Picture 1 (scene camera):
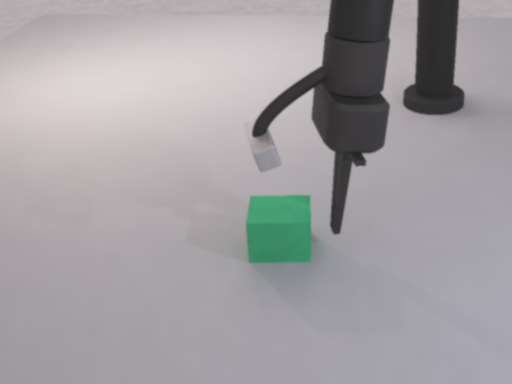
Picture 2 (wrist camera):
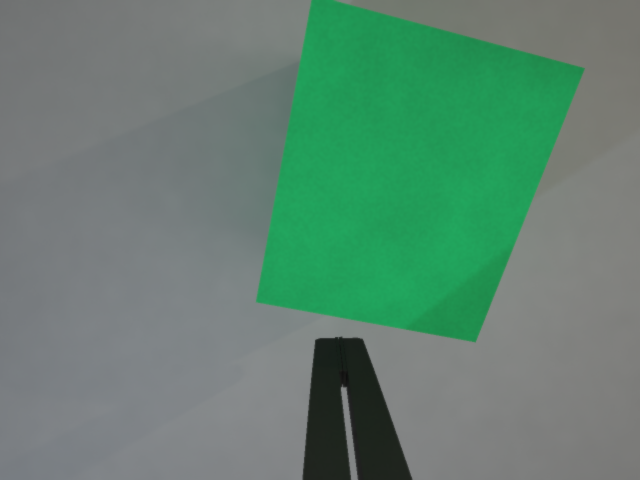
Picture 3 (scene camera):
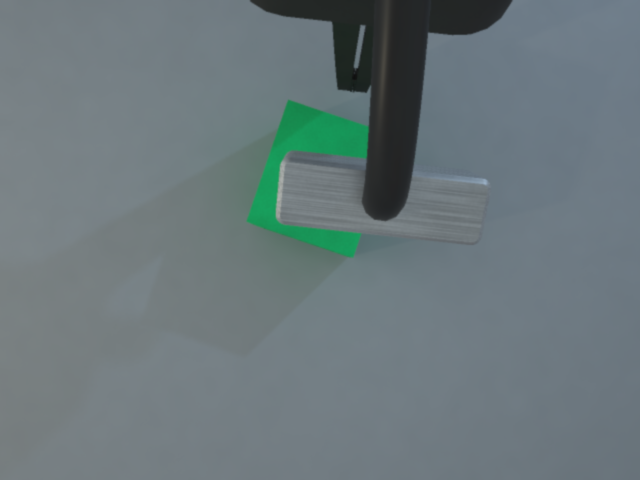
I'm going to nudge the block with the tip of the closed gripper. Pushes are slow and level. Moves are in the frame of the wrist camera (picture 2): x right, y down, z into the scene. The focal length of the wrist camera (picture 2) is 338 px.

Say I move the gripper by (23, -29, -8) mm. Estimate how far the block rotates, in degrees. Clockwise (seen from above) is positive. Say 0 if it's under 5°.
-14

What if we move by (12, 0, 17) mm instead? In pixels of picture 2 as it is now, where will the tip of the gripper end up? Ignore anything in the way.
(365, 331)
